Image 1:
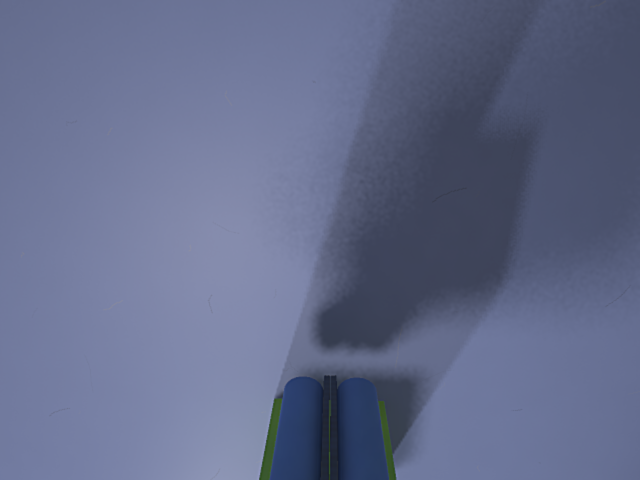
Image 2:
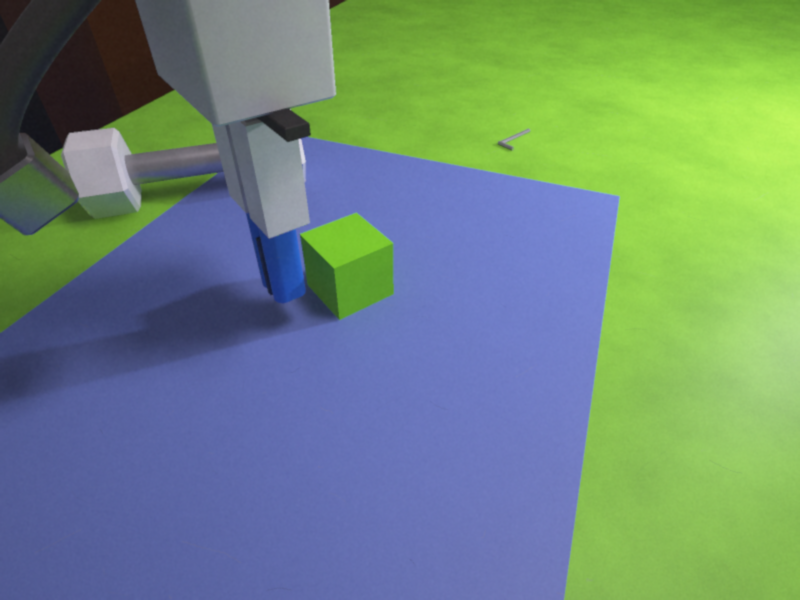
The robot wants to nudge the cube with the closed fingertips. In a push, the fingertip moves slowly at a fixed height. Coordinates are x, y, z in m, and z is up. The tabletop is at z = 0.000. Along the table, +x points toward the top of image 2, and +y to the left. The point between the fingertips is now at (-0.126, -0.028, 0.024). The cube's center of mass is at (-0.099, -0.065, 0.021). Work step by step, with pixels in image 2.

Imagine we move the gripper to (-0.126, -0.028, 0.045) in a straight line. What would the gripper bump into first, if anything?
Path of the gripper's tip: (284, 288) to (278, 261)
Height above the table: 0.024 m to 0.045 m
Nothing is in the way.
Answer: Nothing
